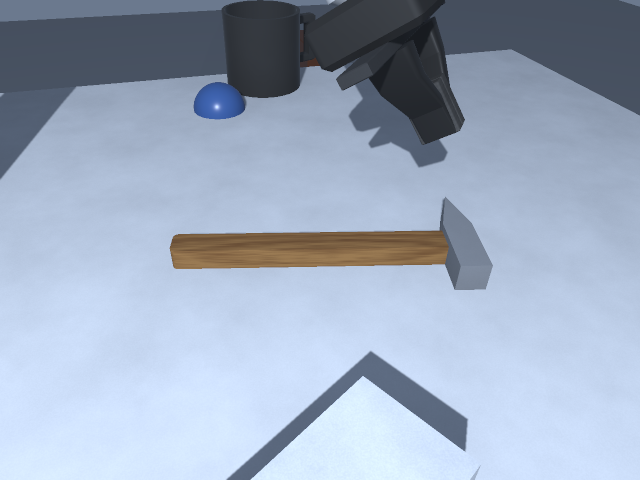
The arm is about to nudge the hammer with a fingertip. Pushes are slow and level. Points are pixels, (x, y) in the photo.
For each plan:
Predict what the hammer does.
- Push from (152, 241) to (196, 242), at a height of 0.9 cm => It slides along with almost no turn.
